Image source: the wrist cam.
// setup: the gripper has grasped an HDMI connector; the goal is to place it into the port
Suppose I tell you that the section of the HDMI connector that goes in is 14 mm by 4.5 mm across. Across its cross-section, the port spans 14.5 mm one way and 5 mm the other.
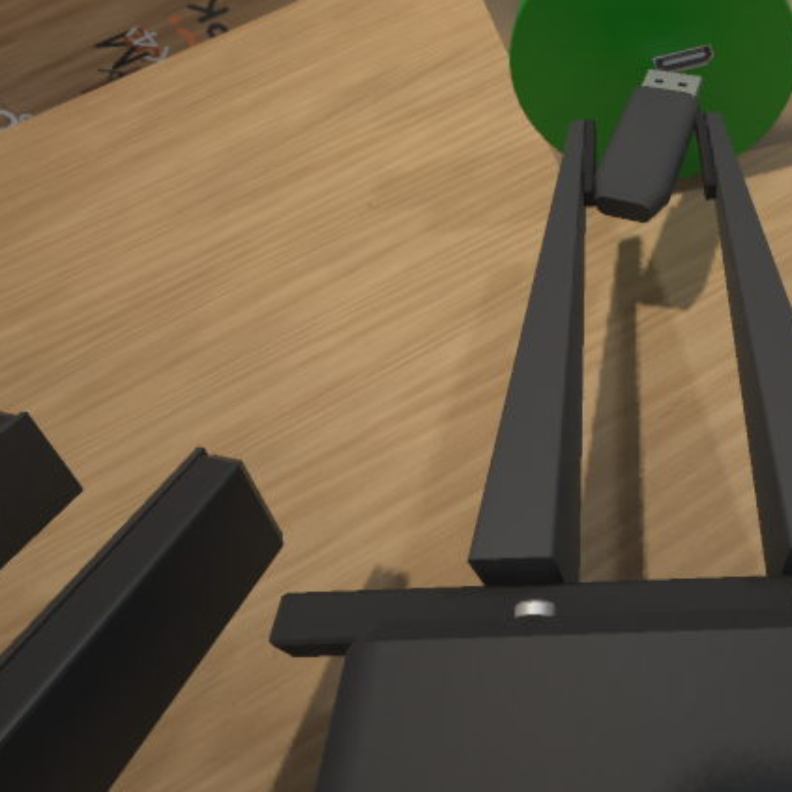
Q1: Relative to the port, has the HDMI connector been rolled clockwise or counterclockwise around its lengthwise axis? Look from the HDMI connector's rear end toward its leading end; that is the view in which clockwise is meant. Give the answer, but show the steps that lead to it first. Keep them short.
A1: Across its leading end, its midline runs from x=649, y=75 to x=701, y=82
Matched to the port, that would run from x=650, y=79 to x=701, y=78
So it's rolled about 12° clockwise
So: clockwise
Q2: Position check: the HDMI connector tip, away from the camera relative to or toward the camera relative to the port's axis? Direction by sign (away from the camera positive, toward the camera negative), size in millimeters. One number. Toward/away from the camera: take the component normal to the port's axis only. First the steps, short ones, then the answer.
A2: Leading end at x=675, y=78, port at x=684, y=60
Gap along the axis ≈ 3.6 mm
Pushed straight in, it lands at x=674, y=71
Its miss has a component of 9.9 px away from the camera
Scale that way ≈ 3.27 px/mm
Offset = 9.9 / 3.27 = 3.0 mm
So: 3.0
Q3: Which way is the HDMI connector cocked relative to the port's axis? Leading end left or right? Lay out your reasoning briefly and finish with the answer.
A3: Leading end at x=675, y=78
30 mm back along its center line: x=641, y=162
If it were straight, that would be at x=682, y=149
The difference has a component of 42.5 px left
At about 4.38 px/mm, that's 42.5 / 4.38 = 9.7 mm
Its rear end leans asin(9.7 / 30) = 19° that way, so its leading end points right
So: right
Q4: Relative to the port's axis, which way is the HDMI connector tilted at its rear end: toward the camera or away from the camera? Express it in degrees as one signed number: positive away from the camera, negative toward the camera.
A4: 8
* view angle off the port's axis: 31°
